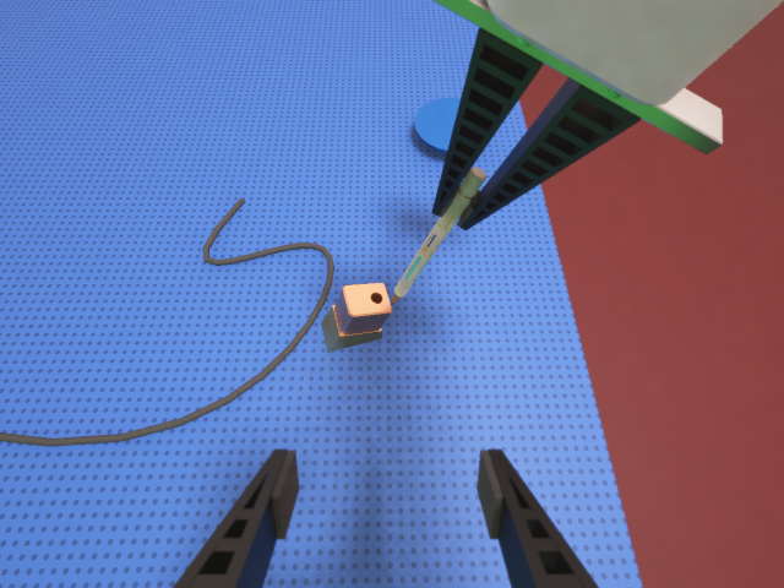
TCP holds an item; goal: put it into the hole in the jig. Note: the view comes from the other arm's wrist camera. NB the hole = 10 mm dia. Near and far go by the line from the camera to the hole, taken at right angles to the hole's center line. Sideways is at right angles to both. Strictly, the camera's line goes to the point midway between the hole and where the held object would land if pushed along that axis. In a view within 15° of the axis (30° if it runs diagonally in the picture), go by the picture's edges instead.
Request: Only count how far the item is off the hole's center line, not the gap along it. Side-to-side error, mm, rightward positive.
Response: 12.9 mm
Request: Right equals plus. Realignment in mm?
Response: -12.9 mm
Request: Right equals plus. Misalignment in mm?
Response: 12.9 mm
